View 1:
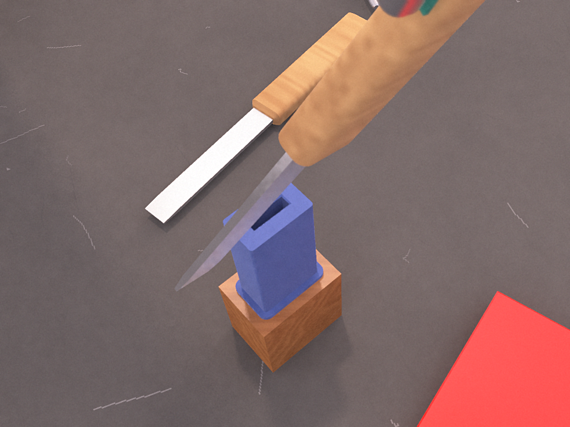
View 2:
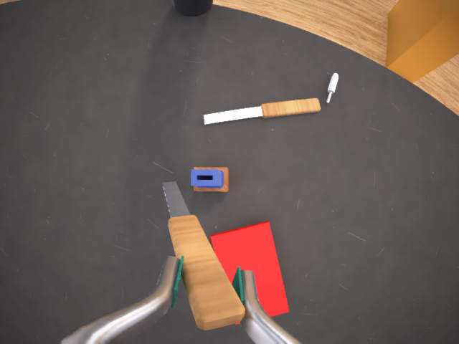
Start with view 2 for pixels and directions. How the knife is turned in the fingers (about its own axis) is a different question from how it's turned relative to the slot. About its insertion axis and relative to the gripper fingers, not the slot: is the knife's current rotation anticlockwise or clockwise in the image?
anticlockwise

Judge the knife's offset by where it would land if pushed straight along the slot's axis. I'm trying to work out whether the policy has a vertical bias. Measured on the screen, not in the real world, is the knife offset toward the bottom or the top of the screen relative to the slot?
Bottom

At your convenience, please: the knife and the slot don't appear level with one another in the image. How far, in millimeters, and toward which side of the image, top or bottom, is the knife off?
Toward the bottom, 4.3 mm

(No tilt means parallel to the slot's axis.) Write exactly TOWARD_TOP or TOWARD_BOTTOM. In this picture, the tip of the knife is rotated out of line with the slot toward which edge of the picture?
TOWARD_TOP

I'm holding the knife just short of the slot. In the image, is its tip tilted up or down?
Up

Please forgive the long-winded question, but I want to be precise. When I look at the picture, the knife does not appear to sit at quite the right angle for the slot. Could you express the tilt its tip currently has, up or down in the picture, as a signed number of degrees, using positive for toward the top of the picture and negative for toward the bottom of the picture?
+20°

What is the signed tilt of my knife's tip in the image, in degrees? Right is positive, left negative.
-22°

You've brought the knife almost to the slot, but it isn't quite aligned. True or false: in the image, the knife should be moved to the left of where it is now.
False

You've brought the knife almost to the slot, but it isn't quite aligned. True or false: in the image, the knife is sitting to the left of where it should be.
True

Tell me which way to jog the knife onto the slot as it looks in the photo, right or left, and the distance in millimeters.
Right, 30.4 millimeters
